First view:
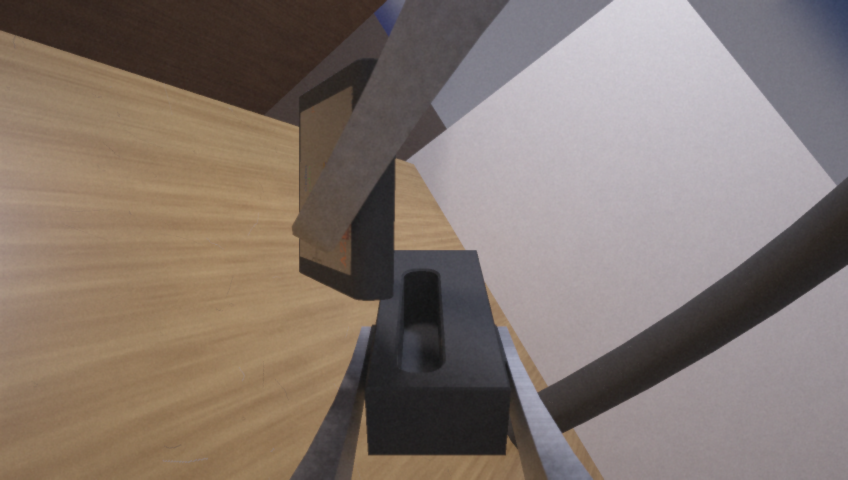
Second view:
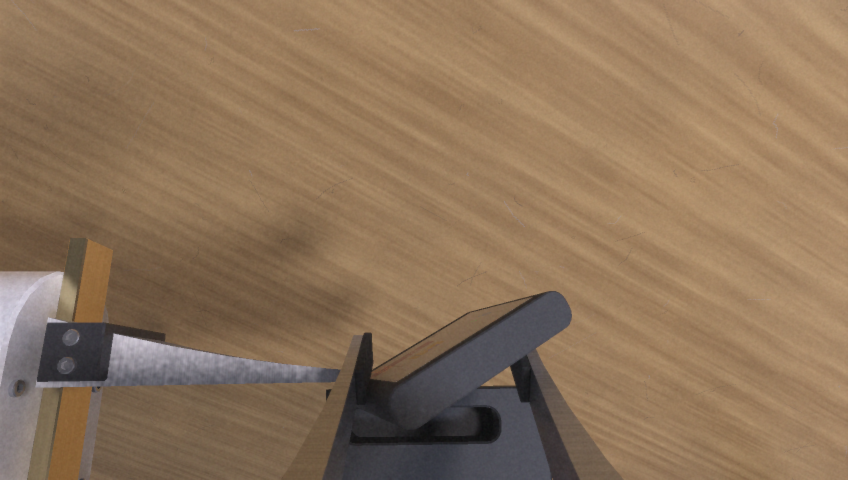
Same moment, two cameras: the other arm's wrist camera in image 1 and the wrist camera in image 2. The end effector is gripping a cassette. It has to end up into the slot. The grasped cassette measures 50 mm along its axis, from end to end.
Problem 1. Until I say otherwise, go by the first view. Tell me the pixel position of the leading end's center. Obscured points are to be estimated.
[339, 283]
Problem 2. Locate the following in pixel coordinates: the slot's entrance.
[420, 310]
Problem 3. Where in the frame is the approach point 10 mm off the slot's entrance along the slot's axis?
[420, 276]
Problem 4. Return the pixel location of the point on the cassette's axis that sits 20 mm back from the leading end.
[340, 204]
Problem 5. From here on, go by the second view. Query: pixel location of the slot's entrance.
[420, 425]
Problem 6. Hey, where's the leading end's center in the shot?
[421, 357]
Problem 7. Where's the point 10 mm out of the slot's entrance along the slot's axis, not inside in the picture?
[420, 428]
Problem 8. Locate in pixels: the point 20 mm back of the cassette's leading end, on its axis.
[442, 356]
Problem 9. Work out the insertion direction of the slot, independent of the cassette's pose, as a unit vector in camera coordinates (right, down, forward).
[0.01, 0.26, 0.97]
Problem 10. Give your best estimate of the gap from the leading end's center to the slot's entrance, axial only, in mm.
8
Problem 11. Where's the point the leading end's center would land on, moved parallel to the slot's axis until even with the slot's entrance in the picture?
[421, 358]
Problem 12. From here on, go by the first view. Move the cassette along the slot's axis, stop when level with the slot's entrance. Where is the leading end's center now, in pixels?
[341, 309]
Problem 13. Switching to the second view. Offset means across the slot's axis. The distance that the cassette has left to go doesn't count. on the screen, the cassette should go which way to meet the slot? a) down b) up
a
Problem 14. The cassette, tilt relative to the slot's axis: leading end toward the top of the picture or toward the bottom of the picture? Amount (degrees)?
1° up
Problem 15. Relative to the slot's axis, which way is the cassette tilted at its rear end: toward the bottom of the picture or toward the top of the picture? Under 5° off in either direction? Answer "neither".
neither
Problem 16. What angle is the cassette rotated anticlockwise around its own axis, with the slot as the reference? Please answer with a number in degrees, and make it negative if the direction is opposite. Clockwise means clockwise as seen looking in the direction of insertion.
29
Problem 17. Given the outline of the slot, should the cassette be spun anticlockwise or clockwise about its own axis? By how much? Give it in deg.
29° clockwise
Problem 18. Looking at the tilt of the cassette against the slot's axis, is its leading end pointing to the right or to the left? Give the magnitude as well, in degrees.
18° left
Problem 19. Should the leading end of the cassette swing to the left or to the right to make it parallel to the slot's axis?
Right
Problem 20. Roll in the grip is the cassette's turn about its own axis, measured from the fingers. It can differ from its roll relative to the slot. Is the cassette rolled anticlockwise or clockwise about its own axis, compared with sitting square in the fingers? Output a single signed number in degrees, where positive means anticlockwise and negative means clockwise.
29
